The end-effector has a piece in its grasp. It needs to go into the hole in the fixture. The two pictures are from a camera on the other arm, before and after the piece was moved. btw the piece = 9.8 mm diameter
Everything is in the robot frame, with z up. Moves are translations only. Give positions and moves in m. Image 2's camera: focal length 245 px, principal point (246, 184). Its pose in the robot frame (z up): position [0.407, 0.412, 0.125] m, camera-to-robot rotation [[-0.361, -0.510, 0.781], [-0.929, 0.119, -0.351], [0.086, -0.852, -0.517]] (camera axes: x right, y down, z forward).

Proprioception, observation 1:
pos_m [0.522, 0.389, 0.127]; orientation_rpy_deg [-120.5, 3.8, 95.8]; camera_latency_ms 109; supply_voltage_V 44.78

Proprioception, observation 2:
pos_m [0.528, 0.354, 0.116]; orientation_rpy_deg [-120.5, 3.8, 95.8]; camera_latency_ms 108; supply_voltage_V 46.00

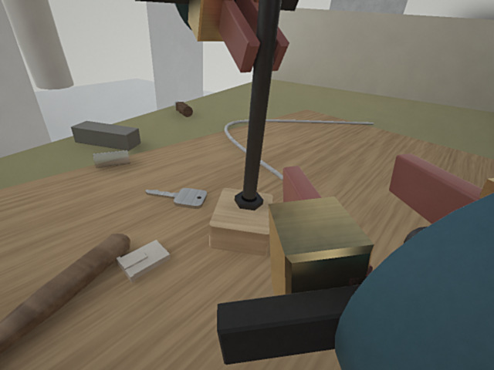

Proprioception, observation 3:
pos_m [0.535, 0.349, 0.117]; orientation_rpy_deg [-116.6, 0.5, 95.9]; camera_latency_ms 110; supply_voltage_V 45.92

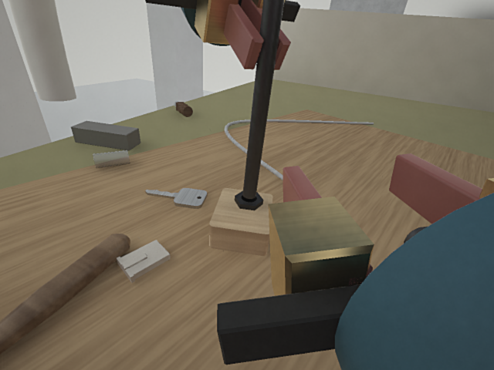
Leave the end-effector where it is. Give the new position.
[0.535, 0.349, 0.117]
